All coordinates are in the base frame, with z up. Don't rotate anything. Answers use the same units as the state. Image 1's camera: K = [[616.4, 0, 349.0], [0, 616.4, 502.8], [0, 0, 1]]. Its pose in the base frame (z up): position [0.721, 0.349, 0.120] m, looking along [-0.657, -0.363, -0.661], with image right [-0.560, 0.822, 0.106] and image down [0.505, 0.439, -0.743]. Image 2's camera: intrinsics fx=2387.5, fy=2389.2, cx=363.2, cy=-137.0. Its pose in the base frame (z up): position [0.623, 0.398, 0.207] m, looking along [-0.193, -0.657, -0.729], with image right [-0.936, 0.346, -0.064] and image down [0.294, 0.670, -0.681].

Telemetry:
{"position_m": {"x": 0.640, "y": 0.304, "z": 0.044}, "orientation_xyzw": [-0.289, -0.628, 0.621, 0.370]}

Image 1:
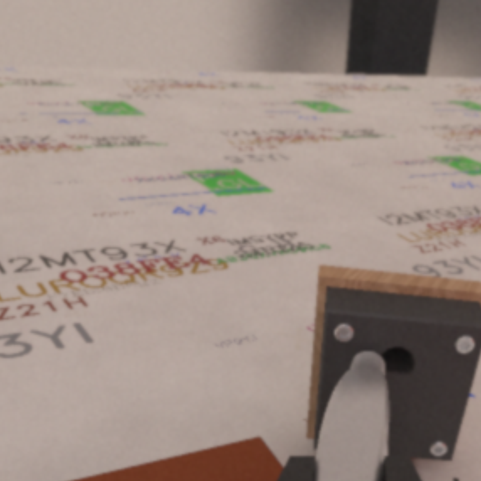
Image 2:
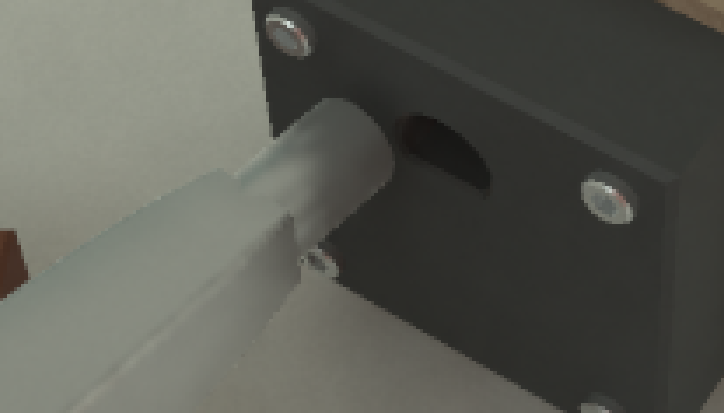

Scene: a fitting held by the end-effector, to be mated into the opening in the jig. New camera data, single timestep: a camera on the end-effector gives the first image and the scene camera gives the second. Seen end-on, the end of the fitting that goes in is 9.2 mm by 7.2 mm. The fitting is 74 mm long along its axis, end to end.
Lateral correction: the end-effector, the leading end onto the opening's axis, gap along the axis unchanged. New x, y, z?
{"x": 0.636, "y": 0.310, "z": 0.045}

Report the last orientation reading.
[-0.289, -0.628, 0.621, 0.370]

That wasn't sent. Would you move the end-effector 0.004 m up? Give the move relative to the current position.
{"x": 0.000, "y": 0.000, "z": 0.004}
